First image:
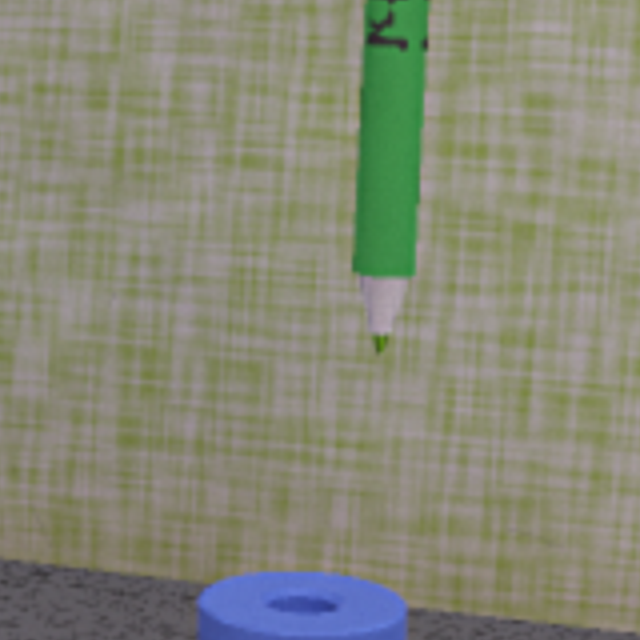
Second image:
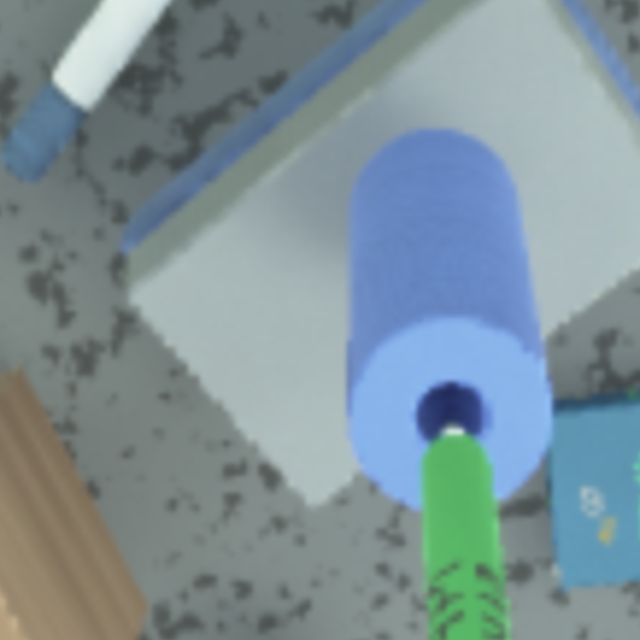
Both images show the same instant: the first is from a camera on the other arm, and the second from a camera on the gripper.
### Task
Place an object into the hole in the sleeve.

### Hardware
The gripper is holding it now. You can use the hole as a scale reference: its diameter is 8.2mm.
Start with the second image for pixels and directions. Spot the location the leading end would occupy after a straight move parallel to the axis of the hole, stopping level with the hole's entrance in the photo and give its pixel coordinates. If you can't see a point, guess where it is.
(443, 320)
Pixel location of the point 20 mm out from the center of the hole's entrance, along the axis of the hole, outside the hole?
(456, 500)
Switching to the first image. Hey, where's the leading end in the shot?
(379, 353)
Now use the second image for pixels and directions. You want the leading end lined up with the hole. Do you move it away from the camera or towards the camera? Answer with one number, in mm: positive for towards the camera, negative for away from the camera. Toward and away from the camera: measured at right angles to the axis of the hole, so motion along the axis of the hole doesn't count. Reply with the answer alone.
-11.6
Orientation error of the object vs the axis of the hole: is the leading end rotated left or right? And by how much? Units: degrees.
0°
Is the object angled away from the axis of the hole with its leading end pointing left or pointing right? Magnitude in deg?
0°
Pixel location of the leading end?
(452, 427)
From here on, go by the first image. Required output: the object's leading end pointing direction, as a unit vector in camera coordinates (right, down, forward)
[-0.05, 0.96, 0.26]
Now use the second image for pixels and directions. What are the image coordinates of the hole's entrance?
(450, 419)
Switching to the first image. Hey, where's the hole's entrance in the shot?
(302, 600)
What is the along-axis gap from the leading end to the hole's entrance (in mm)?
26.9
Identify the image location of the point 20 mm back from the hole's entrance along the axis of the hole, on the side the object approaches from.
(309, 427)
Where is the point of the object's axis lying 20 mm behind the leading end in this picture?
(388, 178)
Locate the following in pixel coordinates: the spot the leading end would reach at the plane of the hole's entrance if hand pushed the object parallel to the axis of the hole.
(368, 580)
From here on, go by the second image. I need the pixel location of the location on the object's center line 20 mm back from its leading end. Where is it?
(459, 519)
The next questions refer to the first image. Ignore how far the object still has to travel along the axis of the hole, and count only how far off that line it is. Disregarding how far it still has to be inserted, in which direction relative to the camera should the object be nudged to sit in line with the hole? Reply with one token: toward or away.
toward
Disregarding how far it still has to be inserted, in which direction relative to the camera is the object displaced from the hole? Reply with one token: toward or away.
away
